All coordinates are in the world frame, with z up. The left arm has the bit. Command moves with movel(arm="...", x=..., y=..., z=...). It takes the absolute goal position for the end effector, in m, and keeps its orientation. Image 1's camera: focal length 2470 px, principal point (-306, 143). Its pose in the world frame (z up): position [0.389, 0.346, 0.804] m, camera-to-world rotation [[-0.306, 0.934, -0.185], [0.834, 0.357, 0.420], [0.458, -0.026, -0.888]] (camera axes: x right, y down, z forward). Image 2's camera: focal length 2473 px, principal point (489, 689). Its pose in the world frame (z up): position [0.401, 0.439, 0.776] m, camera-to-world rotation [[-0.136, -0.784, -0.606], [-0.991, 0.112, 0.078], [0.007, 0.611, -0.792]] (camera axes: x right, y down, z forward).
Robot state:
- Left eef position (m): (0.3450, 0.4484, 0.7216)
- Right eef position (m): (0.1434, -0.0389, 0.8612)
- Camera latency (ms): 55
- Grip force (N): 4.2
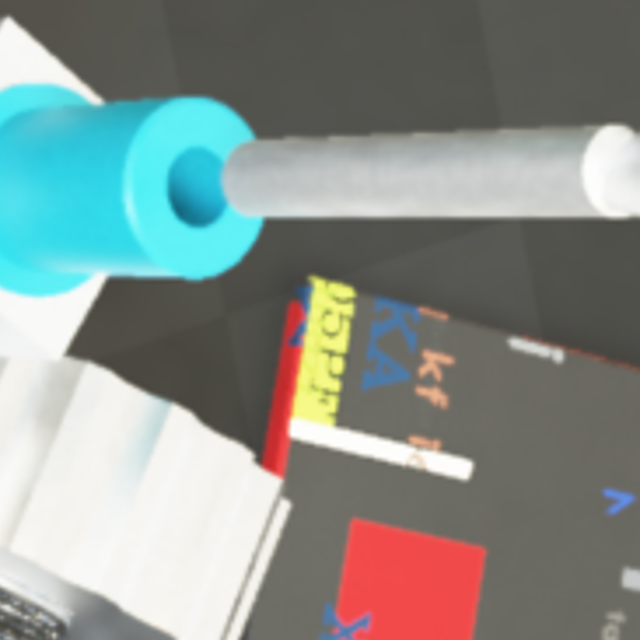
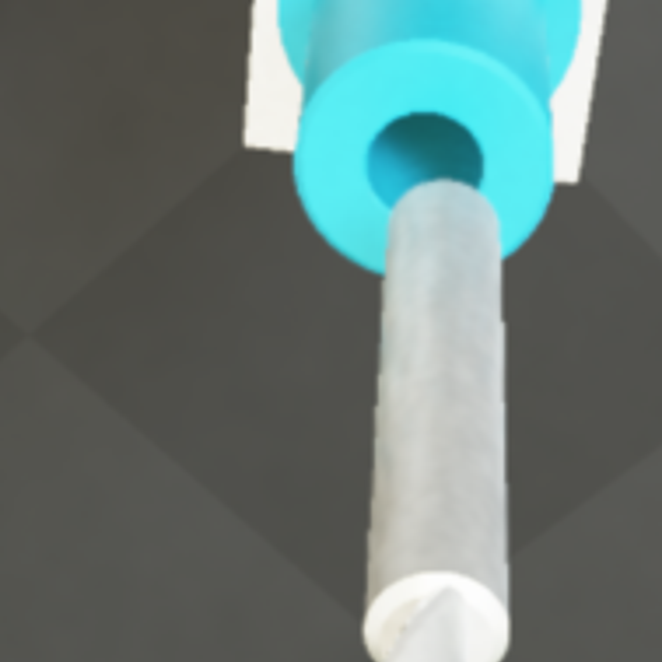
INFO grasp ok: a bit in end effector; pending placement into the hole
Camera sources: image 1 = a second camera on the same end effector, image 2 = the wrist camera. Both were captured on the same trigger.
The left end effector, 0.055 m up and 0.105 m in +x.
movel(arm="left", x=0.4500, y=0.4484, z=0.7766)
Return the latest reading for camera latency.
55 ms
